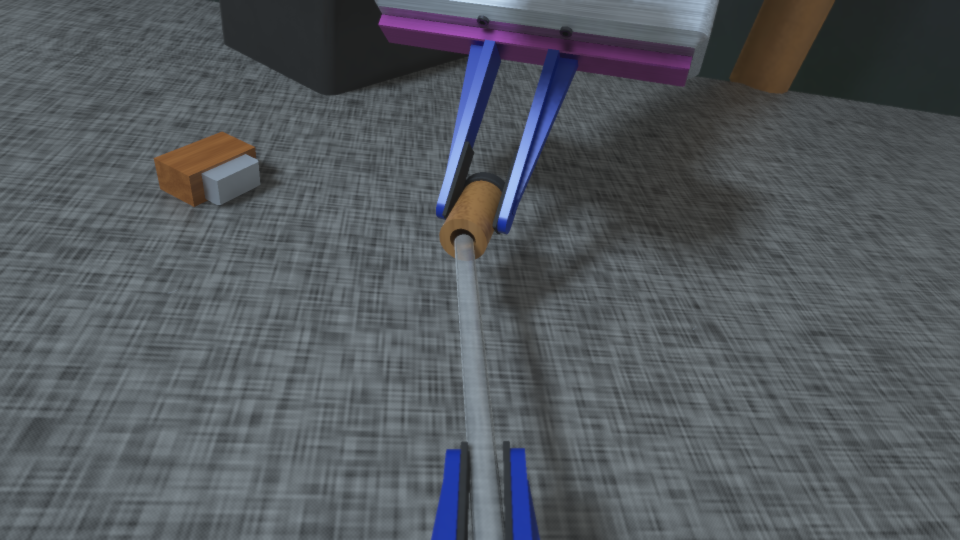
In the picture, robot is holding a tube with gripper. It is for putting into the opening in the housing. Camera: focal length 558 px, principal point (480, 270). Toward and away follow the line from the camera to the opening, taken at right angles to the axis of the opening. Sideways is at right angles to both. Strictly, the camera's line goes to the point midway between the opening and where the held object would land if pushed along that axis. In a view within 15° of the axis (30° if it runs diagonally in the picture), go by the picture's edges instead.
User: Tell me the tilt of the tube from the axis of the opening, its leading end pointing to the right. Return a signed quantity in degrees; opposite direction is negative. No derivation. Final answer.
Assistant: -17.2
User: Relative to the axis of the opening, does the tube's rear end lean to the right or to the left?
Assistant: Right
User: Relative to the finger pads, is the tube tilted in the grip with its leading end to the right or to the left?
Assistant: Left
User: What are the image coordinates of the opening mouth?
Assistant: (462, 240)
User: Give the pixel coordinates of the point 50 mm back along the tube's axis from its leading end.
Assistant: (472, 337)
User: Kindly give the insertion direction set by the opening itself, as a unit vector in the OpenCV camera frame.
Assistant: [0.25, -0.57, 0.79]
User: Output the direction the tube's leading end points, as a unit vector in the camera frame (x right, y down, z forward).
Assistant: [-0.07, -0.60, 0.80]
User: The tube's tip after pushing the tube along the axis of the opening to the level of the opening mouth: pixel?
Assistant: (464, 240)
